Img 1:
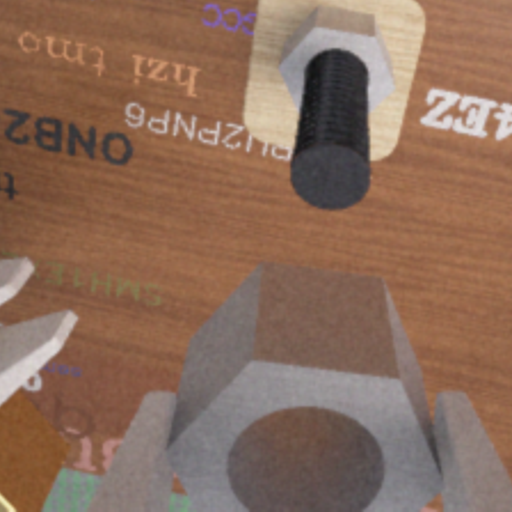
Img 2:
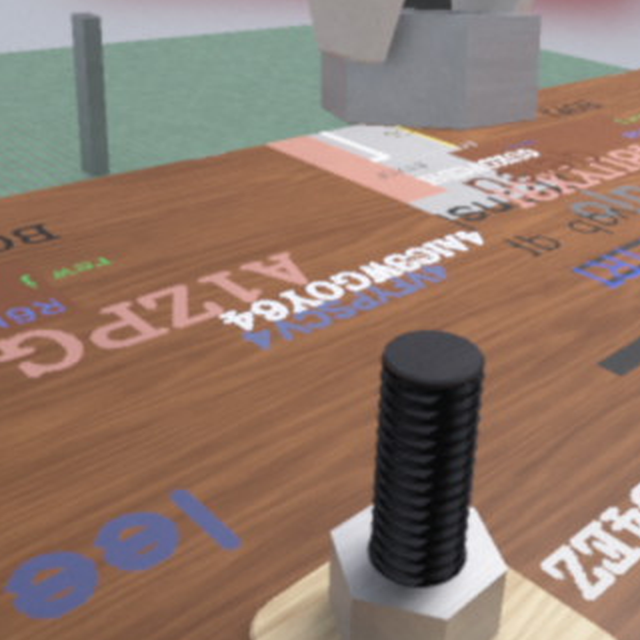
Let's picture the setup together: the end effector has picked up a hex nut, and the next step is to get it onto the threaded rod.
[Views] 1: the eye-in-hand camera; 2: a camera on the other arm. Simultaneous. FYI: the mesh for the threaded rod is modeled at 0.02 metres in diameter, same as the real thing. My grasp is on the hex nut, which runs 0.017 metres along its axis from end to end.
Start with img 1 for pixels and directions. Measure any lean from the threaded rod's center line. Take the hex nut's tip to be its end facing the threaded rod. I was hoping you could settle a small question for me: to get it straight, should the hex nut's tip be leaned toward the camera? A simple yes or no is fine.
Yes
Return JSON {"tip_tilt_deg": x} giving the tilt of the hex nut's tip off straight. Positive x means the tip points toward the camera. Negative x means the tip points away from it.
{"tip_tilt_deg": -6}
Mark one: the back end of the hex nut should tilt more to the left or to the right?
left
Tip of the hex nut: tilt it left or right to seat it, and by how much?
Right by 4°
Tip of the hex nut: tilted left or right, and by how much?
Left by 4°
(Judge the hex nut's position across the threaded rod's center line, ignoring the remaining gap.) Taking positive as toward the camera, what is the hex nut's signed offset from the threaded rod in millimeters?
+4.3 mm
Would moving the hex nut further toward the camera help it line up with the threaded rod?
No
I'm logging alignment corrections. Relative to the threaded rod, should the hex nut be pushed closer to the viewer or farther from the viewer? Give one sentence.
It should be pushed farther from the viewer.
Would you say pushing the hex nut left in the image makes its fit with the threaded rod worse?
Yes
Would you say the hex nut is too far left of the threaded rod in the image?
Yes
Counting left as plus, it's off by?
2.1 mm
